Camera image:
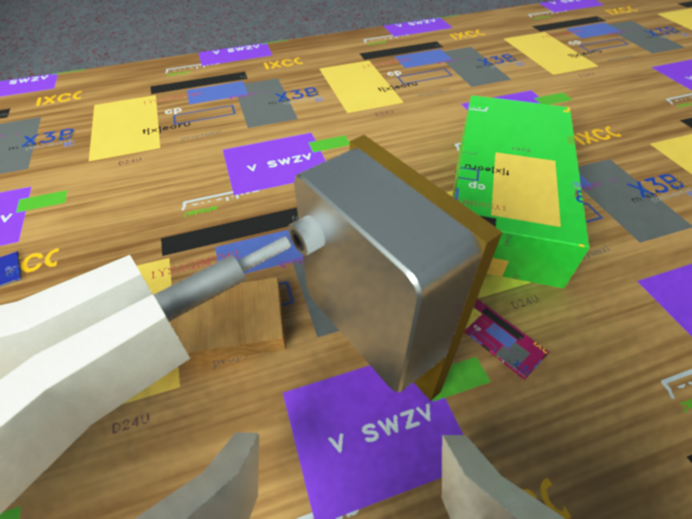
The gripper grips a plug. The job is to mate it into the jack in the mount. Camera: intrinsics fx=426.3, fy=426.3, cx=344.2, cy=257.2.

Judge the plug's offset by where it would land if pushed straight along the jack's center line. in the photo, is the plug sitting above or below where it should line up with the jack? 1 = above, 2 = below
1
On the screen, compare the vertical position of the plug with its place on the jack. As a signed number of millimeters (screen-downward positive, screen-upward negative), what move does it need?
+1 mm
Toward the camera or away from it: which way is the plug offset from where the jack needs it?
Toward
